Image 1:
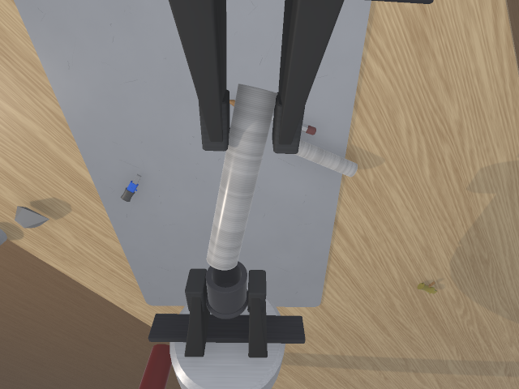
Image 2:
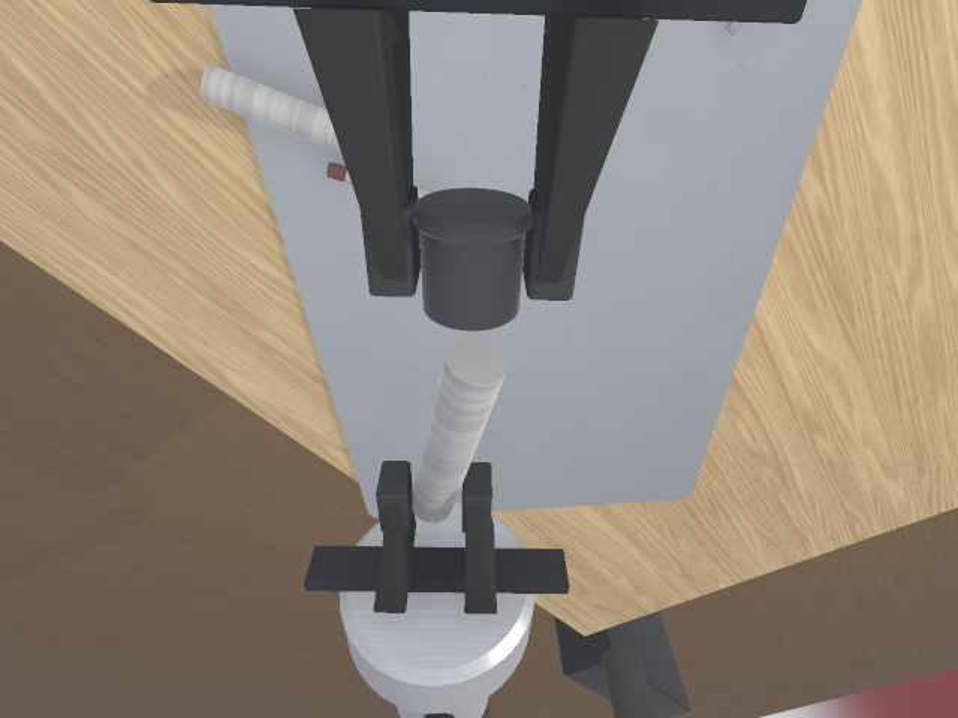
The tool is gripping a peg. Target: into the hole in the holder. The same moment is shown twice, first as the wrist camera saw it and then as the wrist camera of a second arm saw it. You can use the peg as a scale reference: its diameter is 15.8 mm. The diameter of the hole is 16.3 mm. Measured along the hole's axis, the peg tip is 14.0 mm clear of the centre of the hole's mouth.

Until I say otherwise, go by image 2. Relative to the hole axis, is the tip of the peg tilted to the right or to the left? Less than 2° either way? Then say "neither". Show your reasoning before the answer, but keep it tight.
Tip at (477, 359)
50 mm back along its center line: (445, 458)
If it were straight, that would be at (472, 493)
The difference has a component of 28.5 px to the left
At about 3.19 px/mm, that's 28.5 / 3.19 = 8.9 mm
Its rear end leans asin(8.9 / 50) = 10° that way, so its tip points to the right
Answer: right
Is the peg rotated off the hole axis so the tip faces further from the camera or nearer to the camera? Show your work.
Tip at (477, 359)
50 mm back along its center line: (445, 458)
If it were straight, that would be at (472, 493)
The difference has a component of 29.0 px further from the camera
At about 2.45 px/mm, that's 29.0 / 2.45 = 11.8 mm
Its rear end leans asin(11.8 / 50) = 14° that way, so its tip points nearer to the camera
Answer: nearer
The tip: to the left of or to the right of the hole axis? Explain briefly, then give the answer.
Tip at (477, 359), hole at (471, 306)
Gap along the axis ≈ 14.0 mm
Pushed straight in, it lands at (478, 310)
Its miss has a component of 7.7 px to the right
Scale that way ≈ 4.3 px/mm
Offset = 7.7 / 4.3 = 1.8 mm
Answer: right
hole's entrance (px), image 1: (226, 274)
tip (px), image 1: (222, 259)
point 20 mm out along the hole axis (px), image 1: (225, 249)
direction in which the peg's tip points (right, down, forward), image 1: [-0.22, 0.90, 0.38]
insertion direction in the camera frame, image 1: [-0.05, 0.80, 0.60]
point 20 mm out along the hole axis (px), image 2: (469, 374)
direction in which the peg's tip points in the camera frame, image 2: [0.20, -0.64, -0.74]
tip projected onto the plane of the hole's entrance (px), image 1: (223, 276)
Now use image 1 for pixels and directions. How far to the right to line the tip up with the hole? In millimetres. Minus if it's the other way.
2.0
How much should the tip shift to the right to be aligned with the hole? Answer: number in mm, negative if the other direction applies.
2.0
